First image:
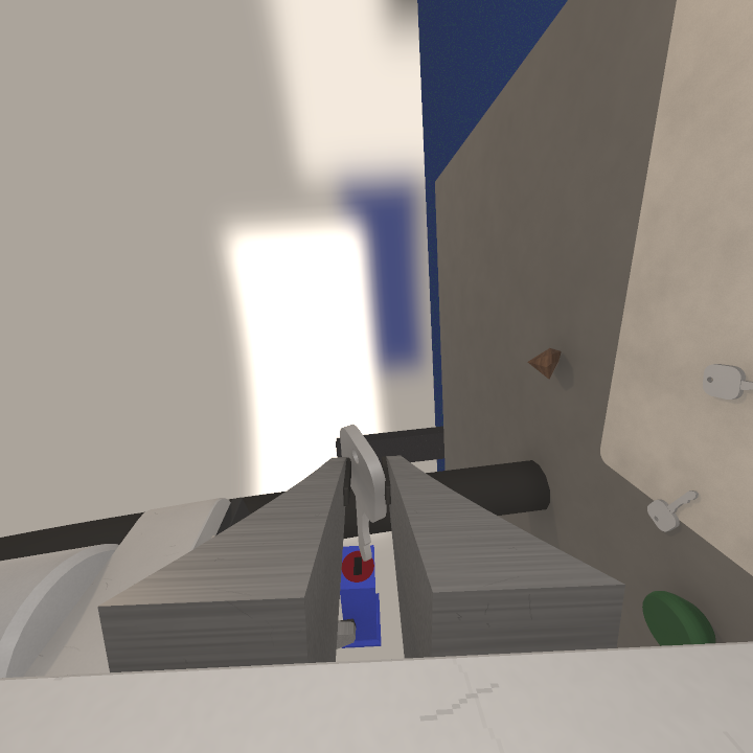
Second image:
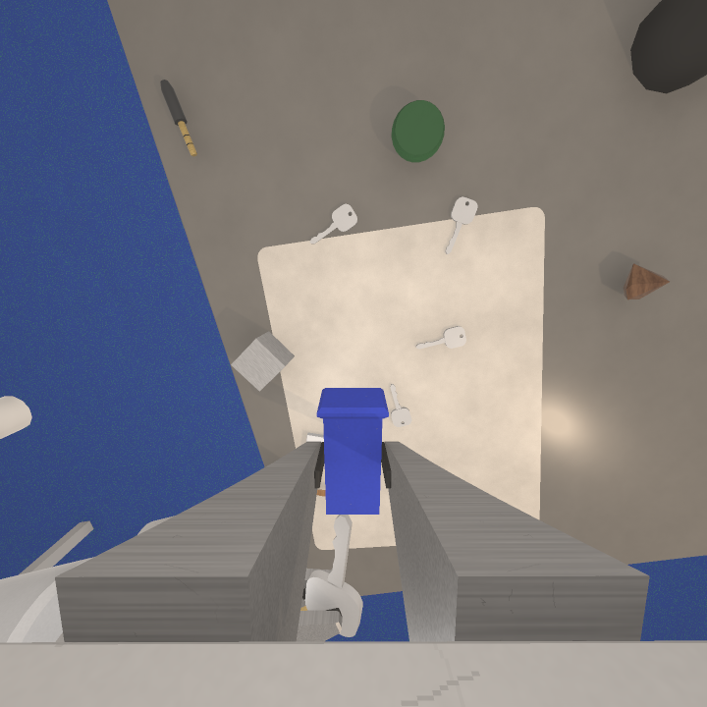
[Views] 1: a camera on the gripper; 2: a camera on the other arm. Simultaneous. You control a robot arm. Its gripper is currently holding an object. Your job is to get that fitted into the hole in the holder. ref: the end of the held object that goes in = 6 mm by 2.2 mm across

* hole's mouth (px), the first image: (357, 565)
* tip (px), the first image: (365, 557)
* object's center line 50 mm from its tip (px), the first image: (360, 454)
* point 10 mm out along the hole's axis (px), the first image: (356, 547)
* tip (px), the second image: (343, 514)
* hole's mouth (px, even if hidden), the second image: (352, 499)
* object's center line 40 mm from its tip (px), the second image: (333, 597)
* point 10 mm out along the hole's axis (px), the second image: (352, 523)
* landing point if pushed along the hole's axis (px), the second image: (343, 492)
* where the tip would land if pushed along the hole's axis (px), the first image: (366, 573)
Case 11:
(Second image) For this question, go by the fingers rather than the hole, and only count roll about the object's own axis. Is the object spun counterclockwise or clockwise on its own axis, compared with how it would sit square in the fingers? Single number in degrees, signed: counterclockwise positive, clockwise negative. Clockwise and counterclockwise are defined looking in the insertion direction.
24.7
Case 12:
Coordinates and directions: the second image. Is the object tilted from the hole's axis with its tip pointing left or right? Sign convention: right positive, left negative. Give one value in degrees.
6.1
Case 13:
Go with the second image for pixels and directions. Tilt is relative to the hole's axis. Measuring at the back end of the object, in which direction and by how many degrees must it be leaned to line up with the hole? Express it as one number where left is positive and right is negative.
-6.1°
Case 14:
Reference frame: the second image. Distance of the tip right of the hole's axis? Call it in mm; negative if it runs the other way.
-3.0
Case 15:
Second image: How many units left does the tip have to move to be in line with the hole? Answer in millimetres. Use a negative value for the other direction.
-3.0
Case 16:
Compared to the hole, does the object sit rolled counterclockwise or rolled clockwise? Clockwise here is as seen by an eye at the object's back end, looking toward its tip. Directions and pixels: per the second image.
counterclockwise
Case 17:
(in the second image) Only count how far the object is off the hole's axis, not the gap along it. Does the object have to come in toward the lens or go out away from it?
in
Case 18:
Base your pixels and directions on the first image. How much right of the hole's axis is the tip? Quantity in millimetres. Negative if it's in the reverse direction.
2.9
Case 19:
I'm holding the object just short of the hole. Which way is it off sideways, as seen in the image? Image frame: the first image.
Right.
